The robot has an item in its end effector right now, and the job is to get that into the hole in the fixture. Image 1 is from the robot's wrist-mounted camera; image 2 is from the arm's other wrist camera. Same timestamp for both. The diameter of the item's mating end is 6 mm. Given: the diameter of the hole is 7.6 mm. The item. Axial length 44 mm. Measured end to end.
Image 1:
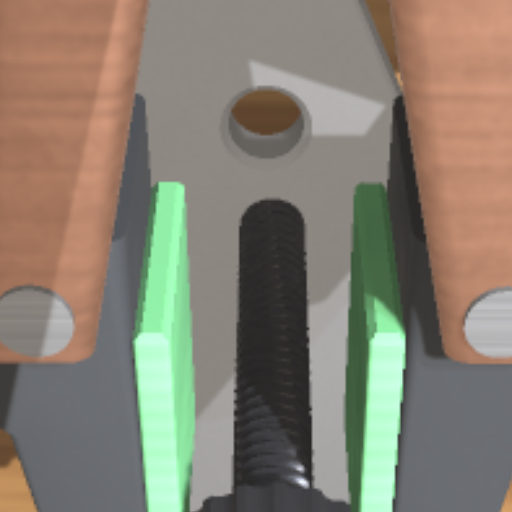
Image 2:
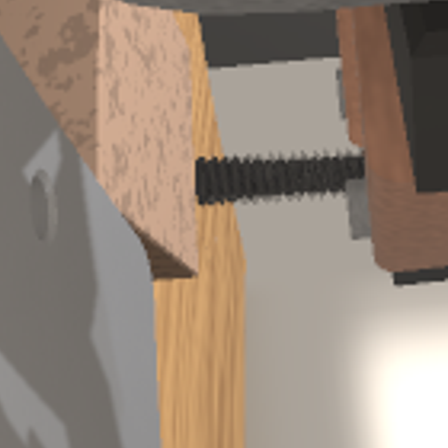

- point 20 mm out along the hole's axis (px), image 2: (204, 191)
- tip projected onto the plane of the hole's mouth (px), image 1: (272, 119)
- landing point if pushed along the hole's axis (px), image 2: (42, 197)
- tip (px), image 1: (272, 224)
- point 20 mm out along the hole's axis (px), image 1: (265, 238)
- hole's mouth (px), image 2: (44, 207)
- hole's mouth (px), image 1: (266, 128)
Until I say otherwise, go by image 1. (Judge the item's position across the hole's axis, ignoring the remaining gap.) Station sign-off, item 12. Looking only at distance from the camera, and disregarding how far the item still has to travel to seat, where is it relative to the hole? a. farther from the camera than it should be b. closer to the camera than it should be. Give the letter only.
b
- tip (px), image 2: (197, 182)
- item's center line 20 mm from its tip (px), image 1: (272, 372)
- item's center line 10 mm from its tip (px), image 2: (283, 177)
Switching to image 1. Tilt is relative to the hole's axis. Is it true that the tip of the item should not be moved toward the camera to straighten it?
Yes
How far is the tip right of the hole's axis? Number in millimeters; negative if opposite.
0.6
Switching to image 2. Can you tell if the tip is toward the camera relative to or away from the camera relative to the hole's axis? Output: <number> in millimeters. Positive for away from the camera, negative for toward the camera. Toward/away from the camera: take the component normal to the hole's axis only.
-0.3
